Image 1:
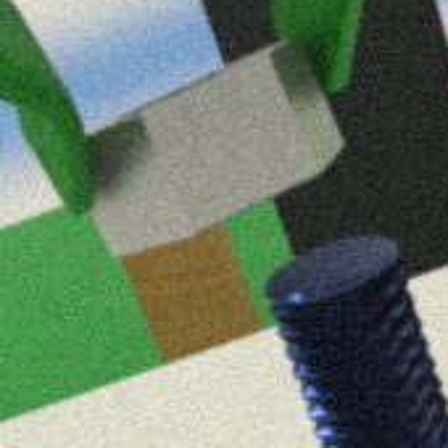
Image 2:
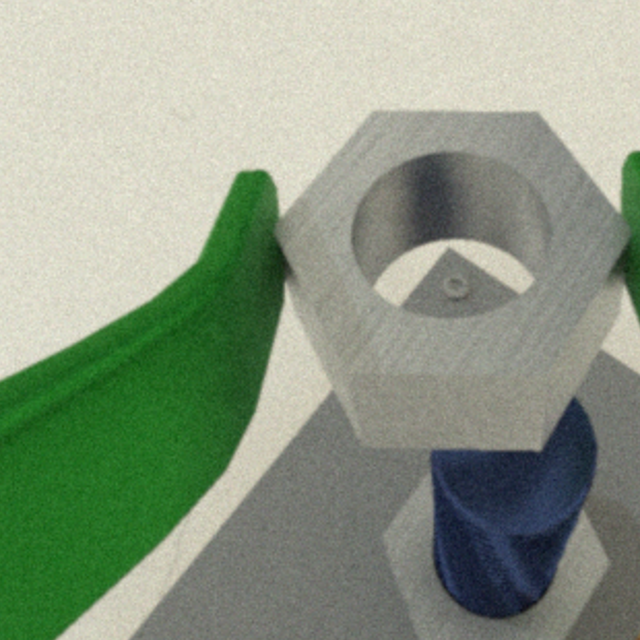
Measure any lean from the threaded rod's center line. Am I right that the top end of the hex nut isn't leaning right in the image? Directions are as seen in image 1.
Yes
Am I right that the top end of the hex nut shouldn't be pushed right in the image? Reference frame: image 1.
No
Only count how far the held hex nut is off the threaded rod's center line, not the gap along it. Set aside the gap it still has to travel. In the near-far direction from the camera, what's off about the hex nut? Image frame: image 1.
It's too far from the camera.
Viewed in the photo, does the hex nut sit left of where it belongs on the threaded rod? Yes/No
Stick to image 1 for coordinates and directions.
Yes
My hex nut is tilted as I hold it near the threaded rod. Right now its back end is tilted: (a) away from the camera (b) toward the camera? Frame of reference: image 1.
a
